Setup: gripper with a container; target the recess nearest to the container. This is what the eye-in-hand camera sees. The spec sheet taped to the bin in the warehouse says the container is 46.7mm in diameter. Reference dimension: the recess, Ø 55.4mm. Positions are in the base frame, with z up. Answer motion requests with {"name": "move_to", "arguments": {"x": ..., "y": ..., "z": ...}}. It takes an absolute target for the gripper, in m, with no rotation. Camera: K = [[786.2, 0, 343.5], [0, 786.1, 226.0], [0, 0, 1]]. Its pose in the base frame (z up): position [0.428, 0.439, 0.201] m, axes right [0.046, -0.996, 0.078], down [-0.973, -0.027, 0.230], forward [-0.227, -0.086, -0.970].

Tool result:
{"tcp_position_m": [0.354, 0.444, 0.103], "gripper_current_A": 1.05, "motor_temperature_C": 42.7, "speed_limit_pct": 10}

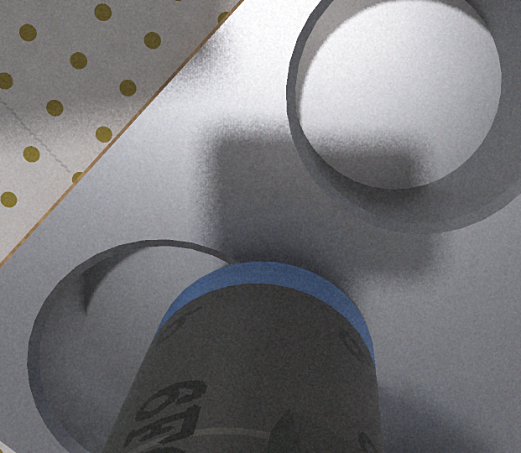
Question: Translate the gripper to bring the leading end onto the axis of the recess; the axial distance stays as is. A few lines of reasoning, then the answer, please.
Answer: Now at [0.354, 0.444, 0.103]
Move by [-0.006, 0.022, 0.000]
x: 0.354 - 0.006 = 0.348
y: 0.444 + 0.022 = 0.466
z: 0.103 + 0.000 = 0.103
Answer: {"name": "move_to", "arguments": {"x": 0.348, "y": 0.466, "z": 0.103}}
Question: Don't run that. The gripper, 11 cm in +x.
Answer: {"name": "move_to", "arguments": {"x": 0.464, "y": 0.444, "z": 0.103}}
